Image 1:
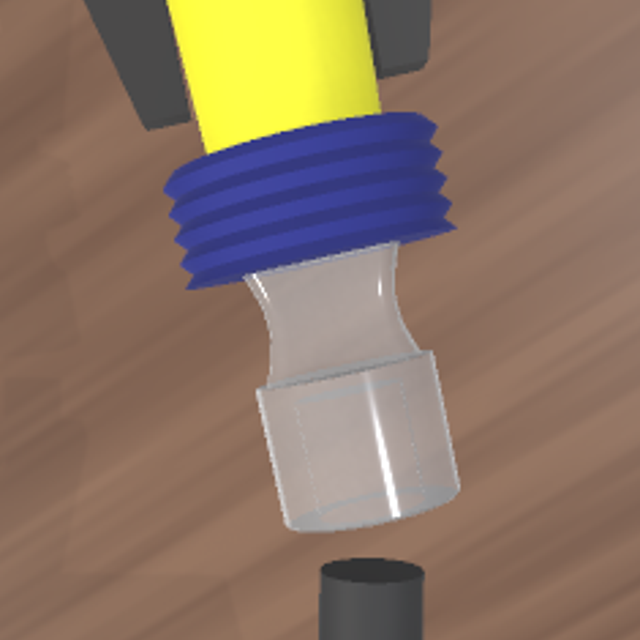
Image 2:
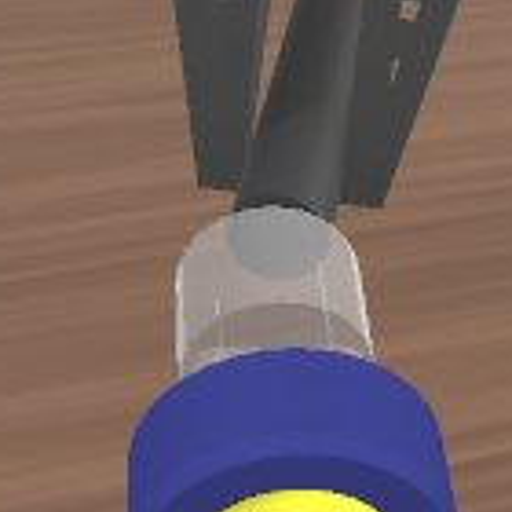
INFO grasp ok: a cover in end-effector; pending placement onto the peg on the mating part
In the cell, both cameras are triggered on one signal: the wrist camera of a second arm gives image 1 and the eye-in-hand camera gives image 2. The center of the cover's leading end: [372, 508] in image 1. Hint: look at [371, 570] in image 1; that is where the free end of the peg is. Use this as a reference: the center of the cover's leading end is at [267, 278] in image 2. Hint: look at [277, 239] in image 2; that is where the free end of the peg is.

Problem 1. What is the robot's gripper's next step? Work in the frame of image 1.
Swing the cover's rear end 12.6° to the right, pivoting on its leading end. Then push it straight on.
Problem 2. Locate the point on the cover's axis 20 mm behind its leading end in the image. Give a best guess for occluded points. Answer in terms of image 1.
[325, 283]
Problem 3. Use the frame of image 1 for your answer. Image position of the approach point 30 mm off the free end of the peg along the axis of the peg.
[376, 225]
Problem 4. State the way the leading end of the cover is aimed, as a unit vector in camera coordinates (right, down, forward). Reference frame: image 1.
[0.22, 0.97, 0.13]
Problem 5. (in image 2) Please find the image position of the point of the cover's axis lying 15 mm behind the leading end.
[278, 399]
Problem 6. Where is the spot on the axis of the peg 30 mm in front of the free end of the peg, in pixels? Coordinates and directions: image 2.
[216, 477]
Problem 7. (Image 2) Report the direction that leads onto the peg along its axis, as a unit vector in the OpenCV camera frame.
[0.20, -0.65, 0.73]
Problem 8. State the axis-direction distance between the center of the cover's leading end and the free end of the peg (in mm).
5.6
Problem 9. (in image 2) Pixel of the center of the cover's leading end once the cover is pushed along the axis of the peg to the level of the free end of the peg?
[276, 239]
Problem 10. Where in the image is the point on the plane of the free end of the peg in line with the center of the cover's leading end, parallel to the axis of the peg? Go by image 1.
[371, 569]
